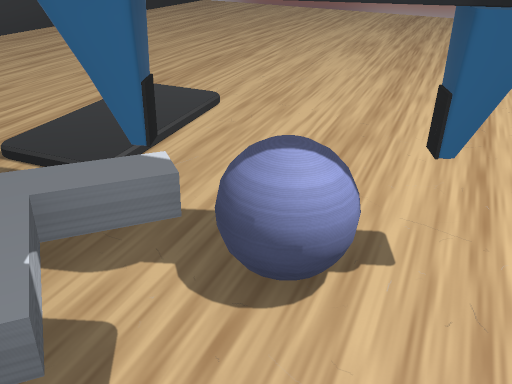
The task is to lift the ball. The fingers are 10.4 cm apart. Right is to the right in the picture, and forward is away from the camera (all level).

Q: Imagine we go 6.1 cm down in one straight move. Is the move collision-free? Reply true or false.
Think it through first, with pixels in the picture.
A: Path of the gripper's tip: [290, 147] to [282, 277]
Height above the table: 4.9 cm to -1.3 cm
After 4.6 cm, the body of the gripper hits the ball at [292, 137].
Answer: false
